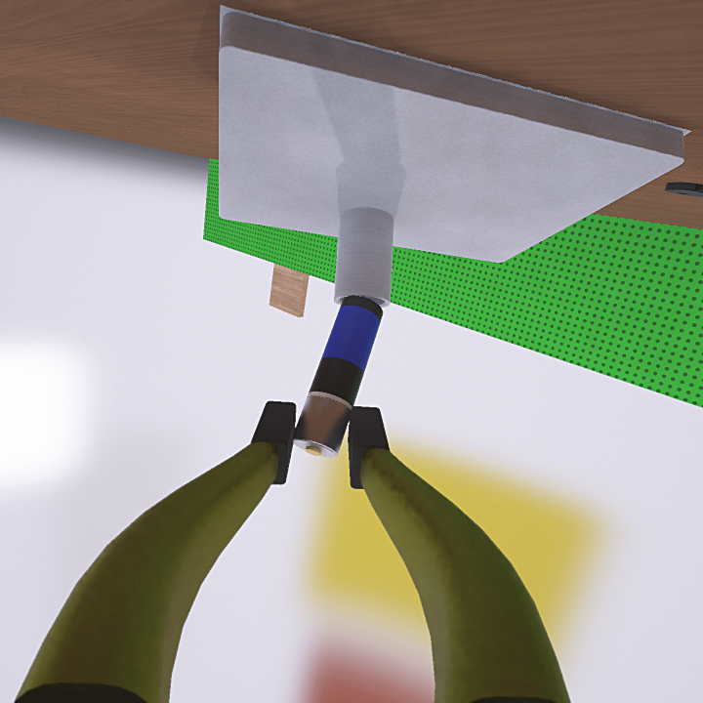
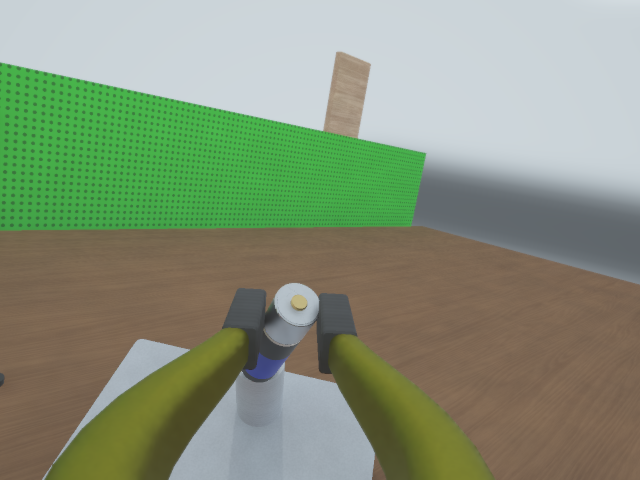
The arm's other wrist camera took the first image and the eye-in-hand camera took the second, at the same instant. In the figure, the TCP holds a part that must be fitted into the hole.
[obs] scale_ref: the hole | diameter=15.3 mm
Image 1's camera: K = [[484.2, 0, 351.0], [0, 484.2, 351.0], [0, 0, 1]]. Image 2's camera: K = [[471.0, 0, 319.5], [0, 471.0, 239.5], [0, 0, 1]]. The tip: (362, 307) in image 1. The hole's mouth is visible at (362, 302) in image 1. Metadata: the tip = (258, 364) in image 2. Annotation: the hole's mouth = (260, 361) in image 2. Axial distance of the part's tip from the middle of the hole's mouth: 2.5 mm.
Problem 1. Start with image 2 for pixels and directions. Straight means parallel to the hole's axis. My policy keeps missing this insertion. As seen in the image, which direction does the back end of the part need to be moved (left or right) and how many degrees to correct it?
Left, 13 degrees

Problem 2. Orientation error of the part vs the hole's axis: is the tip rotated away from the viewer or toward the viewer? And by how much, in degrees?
17° away

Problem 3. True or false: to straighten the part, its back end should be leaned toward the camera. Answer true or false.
false

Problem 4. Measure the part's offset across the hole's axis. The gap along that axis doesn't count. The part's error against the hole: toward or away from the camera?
Toward
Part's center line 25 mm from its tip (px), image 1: (340, 373)
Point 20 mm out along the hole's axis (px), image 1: (358, 360)
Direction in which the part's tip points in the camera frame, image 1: [0.29, -0.86, 0.42]
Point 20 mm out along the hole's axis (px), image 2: (260, 325)
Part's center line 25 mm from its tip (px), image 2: (276, 337)
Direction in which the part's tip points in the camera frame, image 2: [-0.33, 0.55, 0.76]
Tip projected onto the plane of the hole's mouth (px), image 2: (258, 368)
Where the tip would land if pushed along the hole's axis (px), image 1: (363, 299)

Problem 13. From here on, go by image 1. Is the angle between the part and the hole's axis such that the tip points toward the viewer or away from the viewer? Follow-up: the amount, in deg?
17° away
